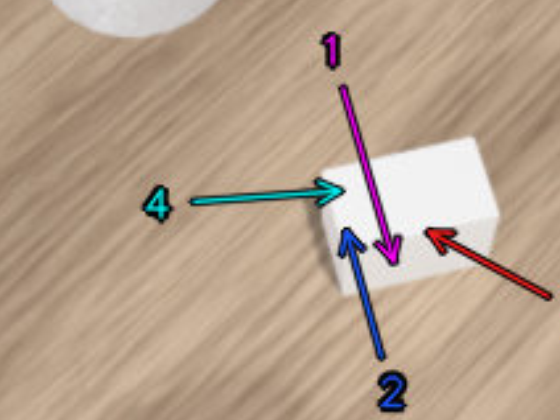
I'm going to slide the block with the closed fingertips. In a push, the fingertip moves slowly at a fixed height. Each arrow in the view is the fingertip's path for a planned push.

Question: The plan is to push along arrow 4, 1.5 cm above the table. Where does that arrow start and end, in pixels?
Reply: From (193, 201) to (339, 191)

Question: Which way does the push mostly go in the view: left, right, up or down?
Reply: right

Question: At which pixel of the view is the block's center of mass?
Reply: (406, 218)

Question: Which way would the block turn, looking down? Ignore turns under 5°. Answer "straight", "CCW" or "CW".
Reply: CW
